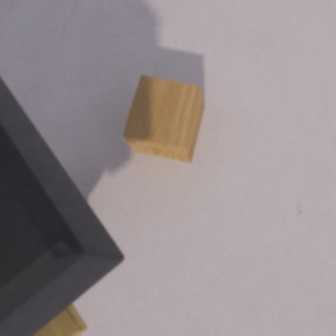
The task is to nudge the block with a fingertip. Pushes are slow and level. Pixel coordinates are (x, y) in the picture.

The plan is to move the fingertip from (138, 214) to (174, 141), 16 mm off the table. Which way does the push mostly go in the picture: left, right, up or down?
up

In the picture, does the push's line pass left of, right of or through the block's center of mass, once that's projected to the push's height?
Right of it

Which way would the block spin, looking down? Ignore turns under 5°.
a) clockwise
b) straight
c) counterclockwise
c
